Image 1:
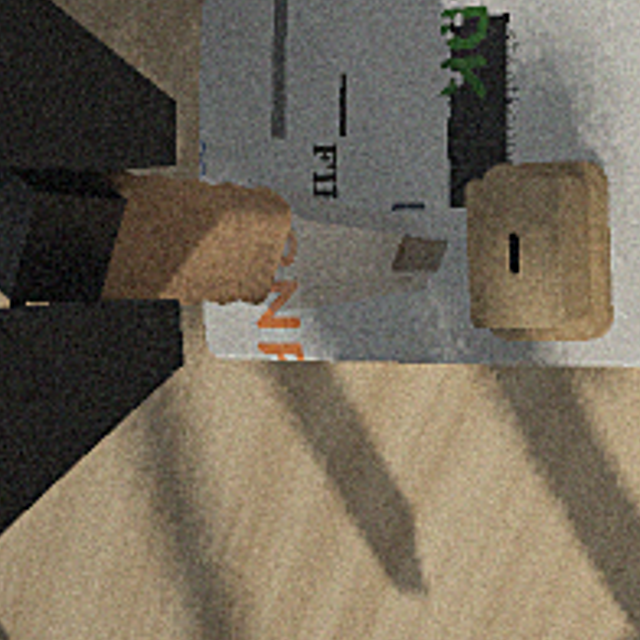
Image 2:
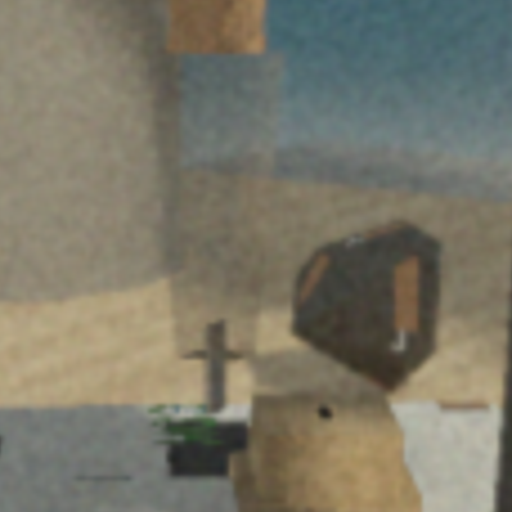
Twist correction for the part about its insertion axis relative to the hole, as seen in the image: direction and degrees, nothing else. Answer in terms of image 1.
counterclockwise 25.8°

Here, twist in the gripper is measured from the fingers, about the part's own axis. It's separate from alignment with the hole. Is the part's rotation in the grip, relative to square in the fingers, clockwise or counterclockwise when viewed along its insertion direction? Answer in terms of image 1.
Clockwise

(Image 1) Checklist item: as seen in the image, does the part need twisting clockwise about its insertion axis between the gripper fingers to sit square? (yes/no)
No

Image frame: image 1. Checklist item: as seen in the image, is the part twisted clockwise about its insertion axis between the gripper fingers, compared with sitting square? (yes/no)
Yes

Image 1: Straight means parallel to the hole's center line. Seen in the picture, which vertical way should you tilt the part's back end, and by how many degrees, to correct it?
Down, 3.8°

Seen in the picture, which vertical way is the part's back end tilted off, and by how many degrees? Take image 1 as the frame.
Up, 3.8°

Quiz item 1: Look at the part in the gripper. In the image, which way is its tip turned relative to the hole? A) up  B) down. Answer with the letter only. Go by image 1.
B

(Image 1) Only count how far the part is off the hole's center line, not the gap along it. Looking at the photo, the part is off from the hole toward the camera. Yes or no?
No

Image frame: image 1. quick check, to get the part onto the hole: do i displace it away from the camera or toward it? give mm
toward the camera, 10 mm

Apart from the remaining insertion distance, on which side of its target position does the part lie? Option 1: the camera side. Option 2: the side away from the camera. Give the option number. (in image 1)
2
